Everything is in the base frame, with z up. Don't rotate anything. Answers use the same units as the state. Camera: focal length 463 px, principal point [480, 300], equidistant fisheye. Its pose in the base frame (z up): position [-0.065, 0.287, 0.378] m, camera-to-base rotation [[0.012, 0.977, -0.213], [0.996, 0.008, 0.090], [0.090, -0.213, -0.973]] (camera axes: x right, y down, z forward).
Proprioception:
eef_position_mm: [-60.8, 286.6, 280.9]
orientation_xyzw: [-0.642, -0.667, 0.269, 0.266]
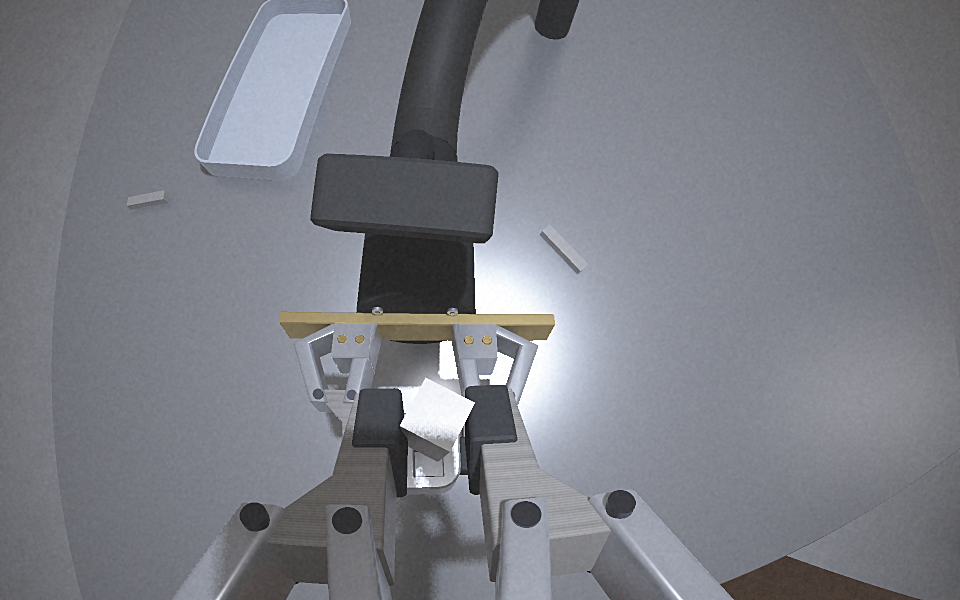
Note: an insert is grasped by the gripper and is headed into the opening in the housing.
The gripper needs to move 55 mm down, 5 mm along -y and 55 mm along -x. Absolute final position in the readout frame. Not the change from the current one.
[-115.8, 281.6, 225.9]

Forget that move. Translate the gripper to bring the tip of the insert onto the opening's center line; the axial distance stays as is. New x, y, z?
[-60.3, 285.0, 281.0]
